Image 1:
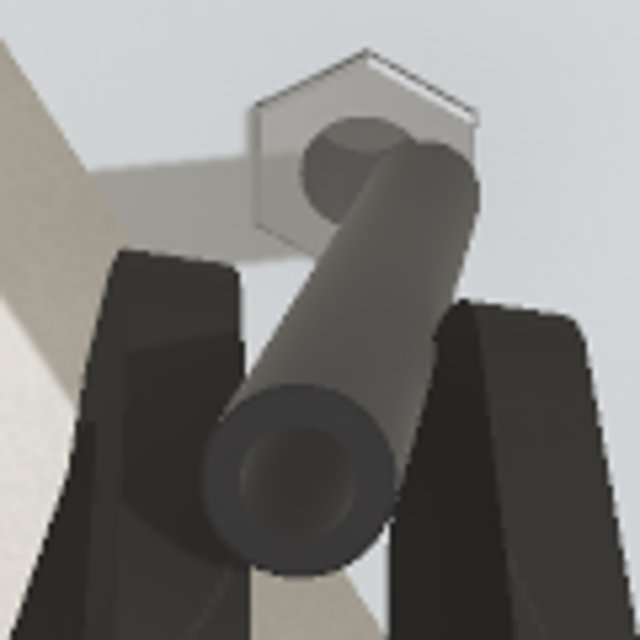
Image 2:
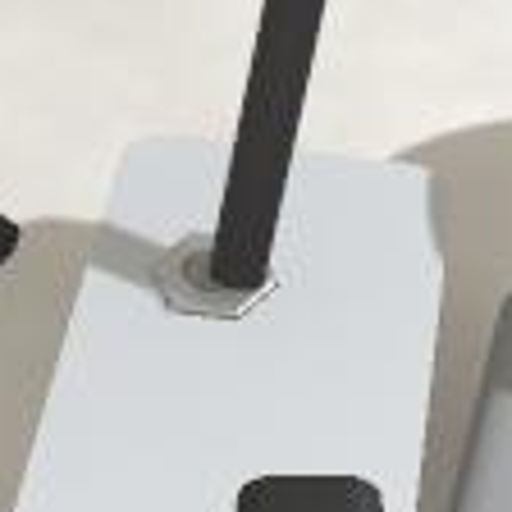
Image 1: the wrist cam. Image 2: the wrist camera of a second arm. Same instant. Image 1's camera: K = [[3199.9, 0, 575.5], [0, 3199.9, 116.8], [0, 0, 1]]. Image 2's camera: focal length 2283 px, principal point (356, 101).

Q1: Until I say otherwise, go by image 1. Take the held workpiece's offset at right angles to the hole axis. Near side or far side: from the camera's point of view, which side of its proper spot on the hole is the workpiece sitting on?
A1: Far side
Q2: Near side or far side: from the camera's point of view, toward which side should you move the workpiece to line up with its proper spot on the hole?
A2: Near side
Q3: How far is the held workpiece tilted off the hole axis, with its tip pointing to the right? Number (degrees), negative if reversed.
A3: +3
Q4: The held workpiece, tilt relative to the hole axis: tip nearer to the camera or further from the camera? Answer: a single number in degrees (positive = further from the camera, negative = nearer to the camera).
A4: +19
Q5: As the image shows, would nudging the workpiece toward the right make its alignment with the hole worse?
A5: Yes
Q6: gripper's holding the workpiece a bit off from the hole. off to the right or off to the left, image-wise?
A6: to the right
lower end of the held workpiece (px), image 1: (424, 196)
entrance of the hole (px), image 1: (363, 173)
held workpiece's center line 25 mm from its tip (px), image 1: (400, 249)
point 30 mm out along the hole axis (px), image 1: (354, 410)
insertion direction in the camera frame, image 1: [-0.04, -0.42, 0.91]
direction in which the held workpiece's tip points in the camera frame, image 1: [0.00, -0.09, 1.00]
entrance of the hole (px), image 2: (213, 270)
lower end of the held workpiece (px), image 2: (235, 276)
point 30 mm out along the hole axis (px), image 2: (222, 79)
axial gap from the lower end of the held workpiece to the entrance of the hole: 1.7 mm
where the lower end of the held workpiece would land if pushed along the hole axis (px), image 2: (235, 287)
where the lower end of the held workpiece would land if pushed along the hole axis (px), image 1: (424, 184)
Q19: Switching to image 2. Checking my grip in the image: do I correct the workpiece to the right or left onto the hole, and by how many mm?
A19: Left, 2.7 mm
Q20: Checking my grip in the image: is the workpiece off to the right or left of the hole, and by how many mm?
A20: Right, 2.7 mm
